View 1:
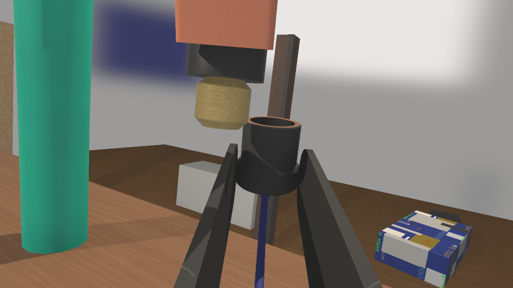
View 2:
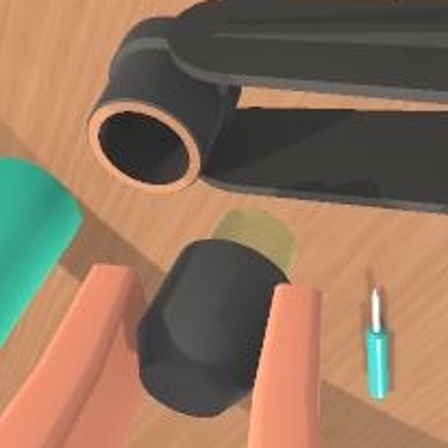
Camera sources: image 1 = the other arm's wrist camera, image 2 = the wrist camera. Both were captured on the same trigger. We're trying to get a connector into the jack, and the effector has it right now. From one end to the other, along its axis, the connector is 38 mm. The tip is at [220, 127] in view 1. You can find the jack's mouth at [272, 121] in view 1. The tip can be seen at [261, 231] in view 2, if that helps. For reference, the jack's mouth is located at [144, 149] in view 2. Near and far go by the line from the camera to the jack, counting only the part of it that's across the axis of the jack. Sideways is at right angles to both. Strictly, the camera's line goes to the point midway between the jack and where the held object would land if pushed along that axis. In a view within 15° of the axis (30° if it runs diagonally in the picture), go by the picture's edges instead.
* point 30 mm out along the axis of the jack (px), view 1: [281, 33]
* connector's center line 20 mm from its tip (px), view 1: [227, 57]
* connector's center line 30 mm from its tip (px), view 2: [201, 354]
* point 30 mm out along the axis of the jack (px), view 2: [81, 277]
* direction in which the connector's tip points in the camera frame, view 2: [0.26, -0.75, 0.61]
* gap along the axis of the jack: 0.8 mm
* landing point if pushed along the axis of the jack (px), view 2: [262, 228]
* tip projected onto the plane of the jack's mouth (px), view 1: [220, 129]
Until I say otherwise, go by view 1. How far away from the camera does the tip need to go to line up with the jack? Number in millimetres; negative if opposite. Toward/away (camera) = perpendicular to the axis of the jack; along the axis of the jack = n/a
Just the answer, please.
19.8
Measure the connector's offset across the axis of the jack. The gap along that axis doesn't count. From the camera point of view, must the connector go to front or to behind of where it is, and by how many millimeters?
To behind, 19.8 mm
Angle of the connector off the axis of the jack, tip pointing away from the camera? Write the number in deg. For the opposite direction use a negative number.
-6.7
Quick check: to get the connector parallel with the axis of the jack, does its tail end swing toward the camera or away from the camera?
toward
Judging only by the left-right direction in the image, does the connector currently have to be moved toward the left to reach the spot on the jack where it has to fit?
No
